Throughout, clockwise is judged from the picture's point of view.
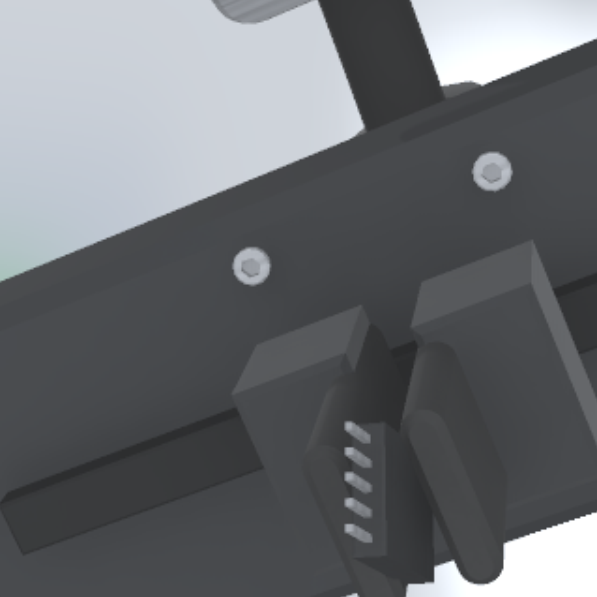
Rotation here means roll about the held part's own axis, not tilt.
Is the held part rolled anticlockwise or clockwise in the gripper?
Clockwise
